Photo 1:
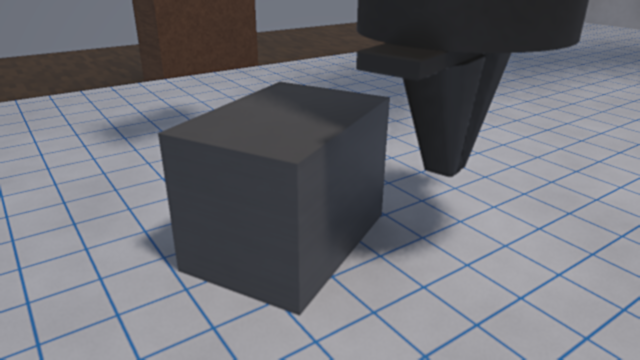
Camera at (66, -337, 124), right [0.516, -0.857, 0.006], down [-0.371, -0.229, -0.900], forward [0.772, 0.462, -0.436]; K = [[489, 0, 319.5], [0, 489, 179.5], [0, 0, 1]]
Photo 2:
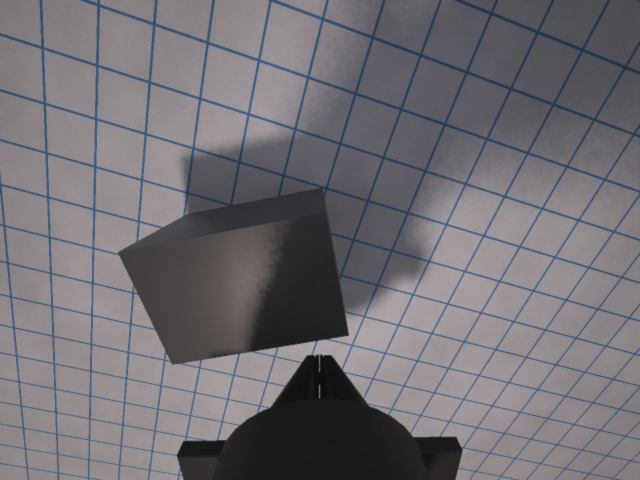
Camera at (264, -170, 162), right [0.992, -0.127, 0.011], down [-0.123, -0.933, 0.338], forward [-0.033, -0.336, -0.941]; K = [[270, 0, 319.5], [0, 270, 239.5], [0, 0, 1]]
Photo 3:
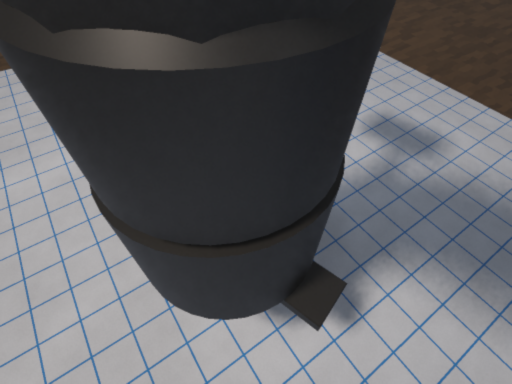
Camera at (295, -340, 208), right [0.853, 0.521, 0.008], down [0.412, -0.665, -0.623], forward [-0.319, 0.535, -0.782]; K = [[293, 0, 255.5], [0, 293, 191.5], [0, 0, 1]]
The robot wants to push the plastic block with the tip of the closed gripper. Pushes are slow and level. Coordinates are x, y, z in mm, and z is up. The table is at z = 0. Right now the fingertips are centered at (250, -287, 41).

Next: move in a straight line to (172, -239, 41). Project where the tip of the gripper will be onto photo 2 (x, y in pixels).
(159, 306)

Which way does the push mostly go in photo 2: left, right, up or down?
left

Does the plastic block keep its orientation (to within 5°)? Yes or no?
No

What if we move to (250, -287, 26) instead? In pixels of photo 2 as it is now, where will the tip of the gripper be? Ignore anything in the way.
(319, 344)

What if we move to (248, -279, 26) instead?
(314, 333)

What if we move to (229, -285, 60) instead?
(277, 393)

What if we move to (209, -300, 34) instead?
(255, 378)

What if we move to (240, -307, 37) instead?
(307, 384)

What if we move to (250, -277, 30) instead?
(316, 335)
